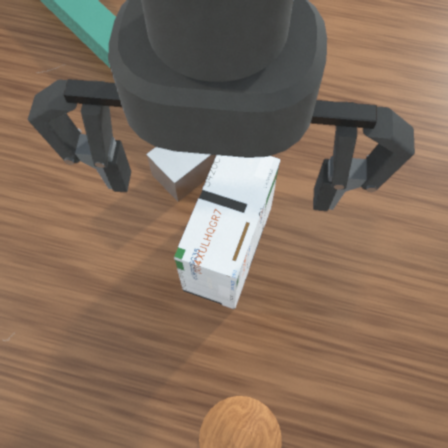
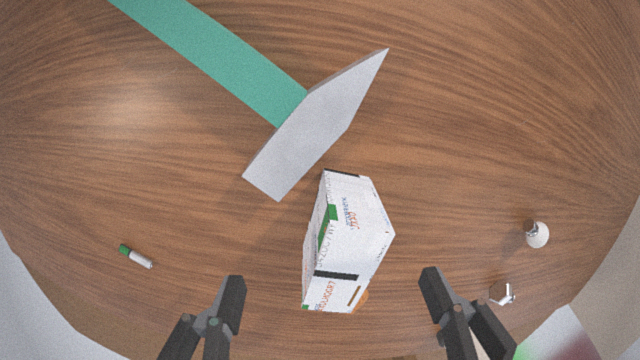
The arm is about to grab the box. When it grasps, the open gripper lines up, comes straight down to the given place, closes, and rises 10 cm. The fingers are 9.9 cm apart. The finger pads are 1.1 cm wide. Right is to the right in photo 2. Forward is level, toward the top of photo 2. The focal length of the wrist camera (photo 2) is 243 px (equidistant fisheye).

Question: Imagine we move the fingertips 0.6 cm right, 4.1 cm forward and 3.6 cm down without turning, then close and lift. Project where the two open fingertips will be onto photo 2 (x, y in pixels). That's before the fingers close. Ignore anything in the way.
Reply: (256, 186) and (423, 182)

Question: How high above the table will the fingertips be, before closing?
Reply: 3.7 cm

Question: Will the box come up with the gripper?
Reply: No

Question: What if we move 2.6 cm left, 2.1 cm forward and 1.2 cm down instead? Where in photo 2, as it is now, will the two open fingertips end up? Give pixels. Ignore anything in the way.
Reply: (200, 239) and (378, 238)

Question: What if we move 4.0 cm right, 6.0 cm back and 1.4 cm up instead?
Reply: (318, 350) and (449, 331)

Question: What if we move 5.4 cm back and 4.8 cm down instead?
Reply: (268, 279) and (385, 274)

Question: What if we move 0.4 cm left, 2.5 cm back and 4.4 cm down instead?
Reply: (257, 258) and (387, 254)
